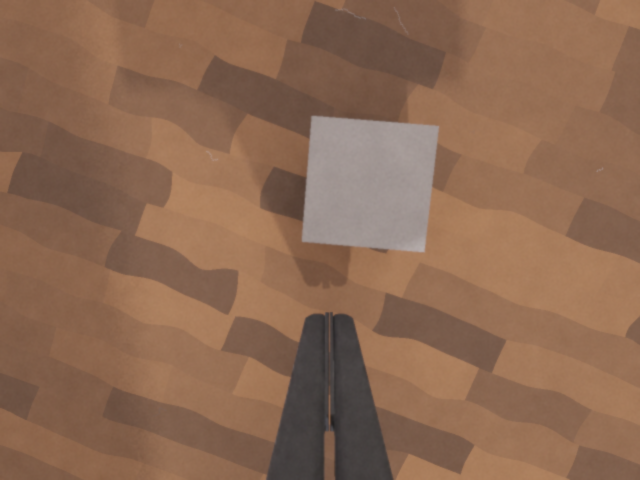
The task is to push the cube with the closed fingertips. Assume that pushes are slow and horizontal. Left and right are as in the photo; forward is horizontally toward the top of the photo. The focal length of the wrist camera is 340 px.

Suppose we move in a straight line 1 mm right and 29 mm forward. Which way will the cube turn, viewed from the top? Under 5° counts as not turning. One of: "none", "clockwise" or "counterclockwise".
clockwise
